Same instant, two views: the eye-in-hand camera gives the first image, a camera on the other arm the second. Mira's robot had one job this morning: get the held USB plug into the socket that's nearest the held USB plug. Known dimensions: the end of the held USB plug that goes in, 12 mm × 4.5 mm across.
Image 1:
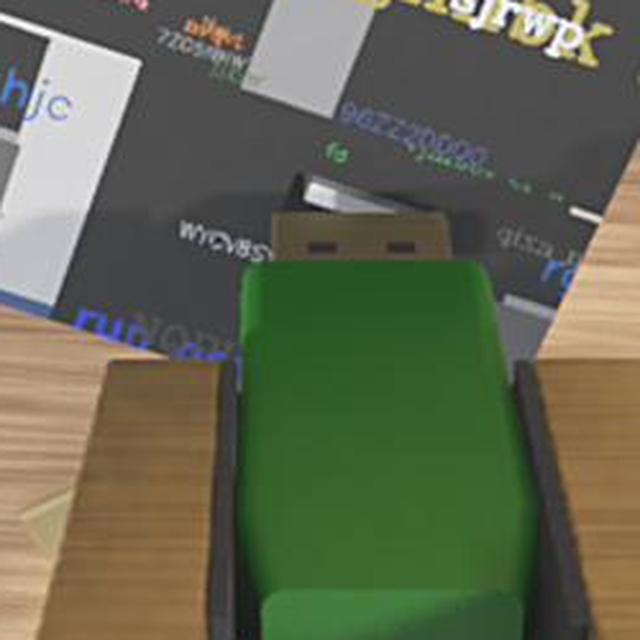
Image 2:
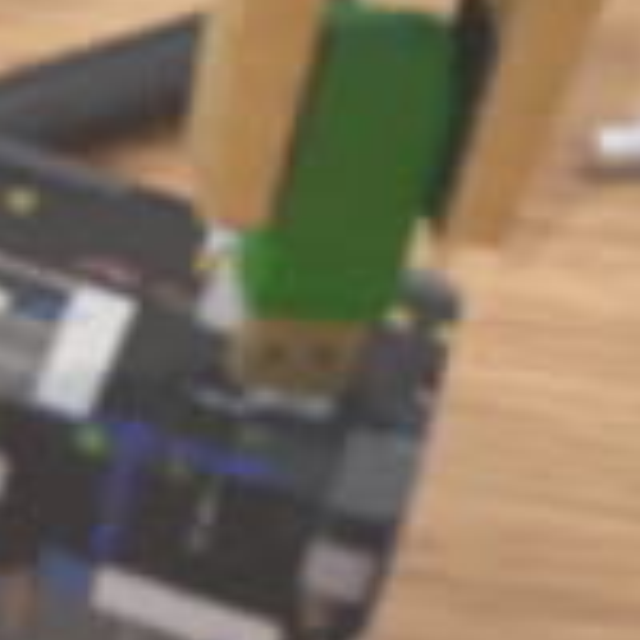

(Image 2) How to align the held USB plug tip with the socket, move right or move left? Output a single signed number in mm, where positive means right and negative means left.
+0.7
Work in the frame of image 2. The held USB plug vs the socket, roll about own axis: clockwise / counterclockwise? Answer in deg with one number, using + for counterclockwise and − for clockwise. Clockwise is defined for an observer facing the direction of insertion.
+20
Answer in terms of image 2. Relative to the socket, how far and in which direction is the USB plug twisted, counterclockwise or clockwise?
It's twisted 20° counterclockwise.
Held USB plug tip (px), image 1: [358, 240]
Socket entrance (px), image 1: [367, 228]
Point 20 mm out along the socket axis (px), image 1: [380, 368]
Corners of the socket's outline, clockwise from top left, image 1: [297, 170], [462, 225], [436, 284], [272, 230]
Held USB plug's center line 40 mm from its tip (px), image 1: [385, 581]
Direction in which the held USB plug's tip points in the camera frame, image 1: [0.00, -0.41, 0.91]
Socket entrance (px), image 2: [288, 392]
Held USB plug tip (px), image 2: [285, 379]
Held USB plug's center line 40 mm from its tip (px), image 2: [371, 77]
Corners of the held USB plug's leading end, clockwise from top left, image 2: [227, 360], [337, 370], [343, 398], [232, 389]
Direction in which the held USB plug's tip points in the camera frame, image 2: [-0.11, 0.81, 0.58]
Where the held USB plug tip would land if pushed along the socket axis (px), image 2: [281, 392]
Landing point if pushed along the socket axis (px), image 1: [357, 228]
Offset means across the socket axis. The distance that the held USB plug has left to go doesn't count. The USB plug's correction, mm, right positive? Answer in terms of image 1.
0.8 mm
